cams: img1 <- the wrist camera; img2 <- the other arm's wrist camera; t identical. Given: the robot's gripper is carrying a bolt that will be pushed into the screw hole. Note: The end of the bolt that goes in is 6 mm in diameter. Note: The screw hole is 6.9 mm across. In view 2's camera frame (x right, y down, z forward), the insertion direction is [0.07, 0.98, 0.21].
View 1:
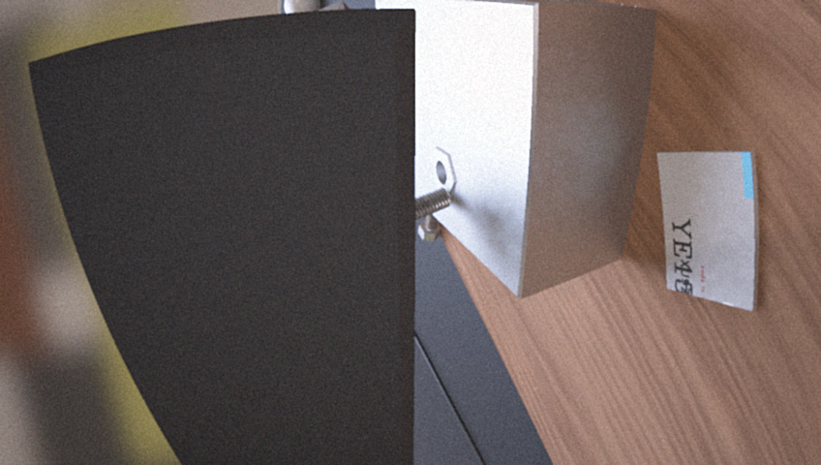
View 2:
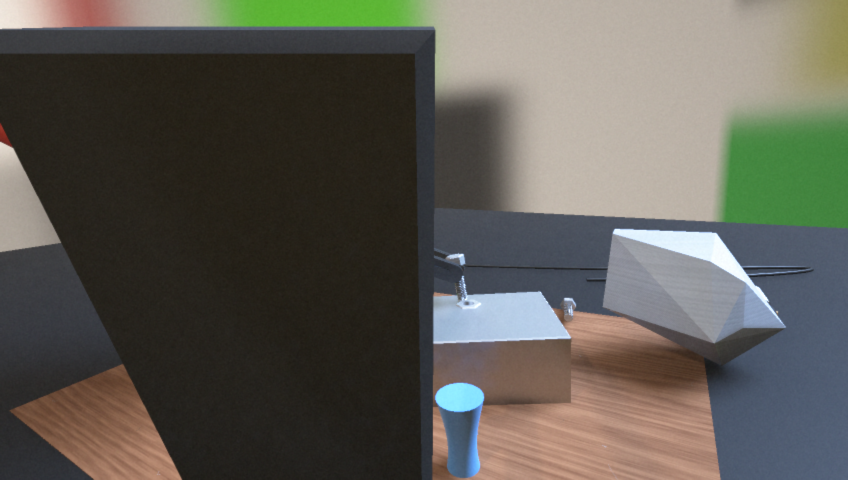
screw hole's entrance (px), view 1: (441, 172)
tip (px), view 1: (445, 196)
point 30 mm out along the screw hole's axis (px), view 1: (331, 198)
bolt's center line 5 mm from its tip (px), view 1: (429, 203)
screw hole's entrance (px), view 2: (468, 303)
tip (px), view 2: (462, 299)
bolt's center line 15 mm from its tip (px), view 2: (458, 274)
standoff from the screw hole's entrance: 0.6 mm
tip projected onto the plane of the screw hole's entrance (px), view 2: (462, 300)
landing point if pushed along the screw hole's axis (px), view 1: (446, 196)
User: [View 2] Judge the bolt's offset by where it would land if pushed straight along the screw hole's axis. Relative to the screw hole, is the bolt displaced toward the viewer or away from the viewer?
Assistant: Away from the viewer
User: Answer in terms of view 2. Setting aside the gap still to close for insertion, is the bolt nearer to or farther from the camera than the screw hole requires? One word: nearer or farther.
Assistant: farther
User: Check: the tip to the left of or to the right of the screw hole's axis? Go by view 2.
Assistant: left
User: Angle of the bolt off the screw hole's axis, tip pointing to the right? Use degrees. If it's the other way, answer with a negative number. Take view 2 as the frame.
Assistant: 8
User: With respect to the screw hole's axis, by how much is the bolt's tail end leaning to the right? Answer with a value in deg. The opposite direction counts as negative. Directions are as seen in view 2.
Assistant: -8
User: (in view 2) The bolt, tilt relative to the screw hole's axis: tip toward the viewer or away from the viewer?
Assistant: toward
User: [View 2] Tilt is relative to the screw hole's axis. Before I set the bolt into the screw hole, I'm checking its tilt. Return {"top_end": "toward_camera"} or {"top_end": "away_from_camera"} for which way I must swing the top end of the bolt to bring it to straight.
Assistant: {"top_end": "toward_camera"}
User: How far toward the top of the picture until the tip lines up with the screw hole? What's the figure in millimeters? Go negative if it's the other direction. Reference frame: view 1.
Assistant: 6.5
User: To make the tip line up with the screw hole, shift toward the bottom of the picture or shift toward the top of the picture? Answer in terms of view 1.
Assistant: up
